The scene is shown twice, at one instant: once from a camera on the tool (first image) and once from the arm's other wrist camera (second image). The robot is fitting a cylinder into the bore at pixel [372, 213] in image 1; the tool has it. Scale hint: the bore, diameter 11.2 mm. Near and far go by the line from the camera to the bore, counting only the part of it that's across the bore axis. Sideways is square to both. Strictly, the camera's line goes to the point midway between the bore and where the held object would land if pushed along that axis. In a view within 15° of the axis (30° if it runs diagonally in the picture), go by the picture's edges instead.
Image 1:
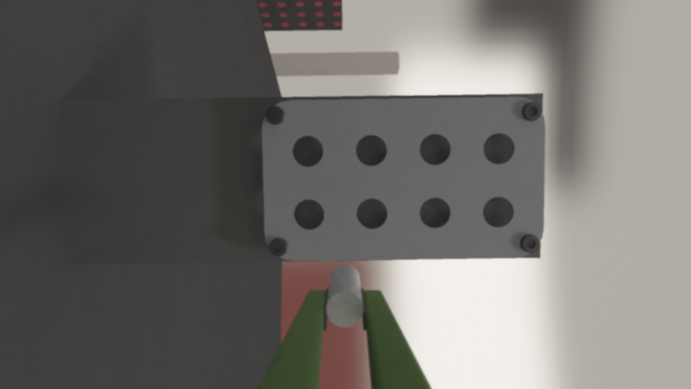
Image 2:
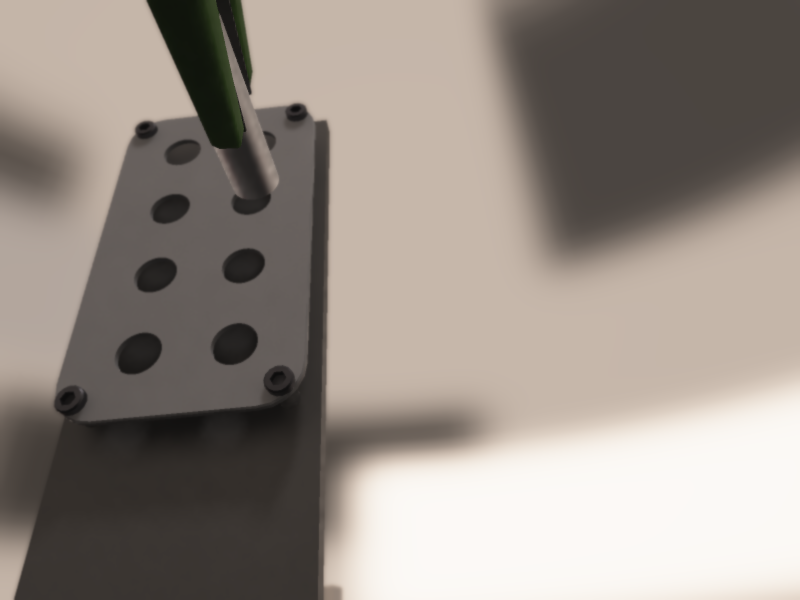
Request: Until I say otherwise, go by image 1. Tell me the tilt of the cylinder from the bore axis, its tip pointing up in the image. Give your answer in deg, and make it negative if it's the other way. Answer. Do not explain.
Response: 0
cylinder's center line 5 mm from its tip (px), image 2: (248, 162)
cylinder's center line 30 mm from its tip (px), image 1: (344, 306)
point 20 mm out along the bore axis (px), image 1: (374, 220)
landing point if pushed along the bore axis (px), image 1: (344, 255)
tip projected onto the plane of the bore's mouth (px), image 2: (301, 291)
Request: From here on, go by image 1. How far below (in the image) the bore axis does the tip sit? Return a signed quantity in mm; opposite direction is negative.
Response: +15.4
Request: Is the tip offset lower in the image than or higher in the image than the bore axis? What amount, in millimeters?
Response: lower, 15.4 mm
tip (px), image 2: (256, 182)
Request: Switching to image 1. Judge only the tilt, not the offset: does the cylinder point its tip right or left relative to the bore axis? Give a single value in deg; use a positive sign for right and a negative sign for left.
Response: 0
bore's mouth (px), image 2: (243, 265)
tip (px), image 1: (344, 278)
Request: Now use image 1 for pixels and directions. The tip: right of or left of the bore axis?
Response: left
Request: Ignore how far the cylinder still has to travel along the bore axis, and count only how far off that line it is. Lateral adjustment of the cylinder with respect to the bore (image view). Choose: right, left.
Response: Right
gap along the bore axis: 36.9 mm
